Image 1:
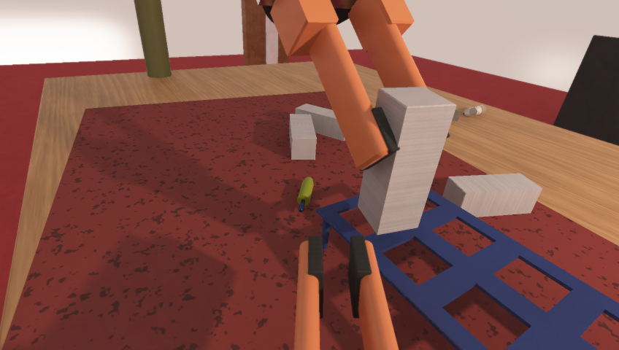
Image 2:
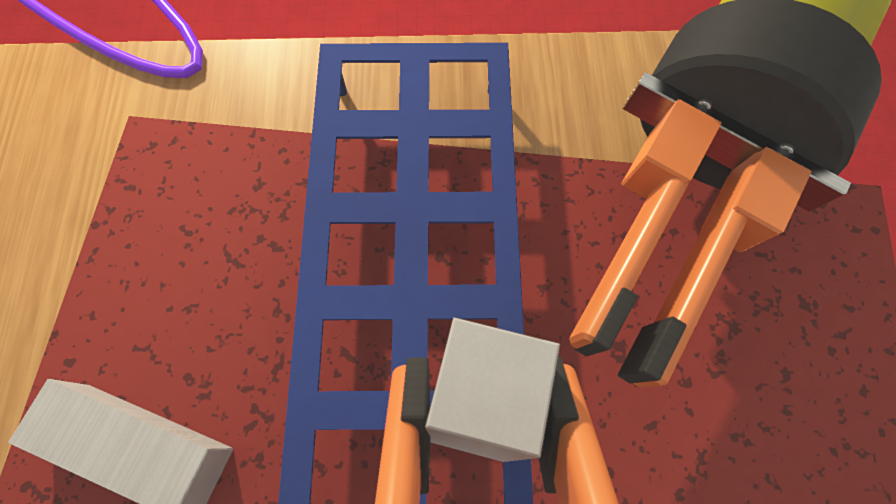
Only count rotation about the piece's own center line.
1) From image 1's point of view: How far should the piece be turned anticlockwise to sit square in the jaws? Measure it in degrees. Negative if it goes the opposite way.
15
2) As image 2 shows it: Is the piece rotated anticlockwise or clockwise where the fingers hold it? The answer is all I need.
Clockwise
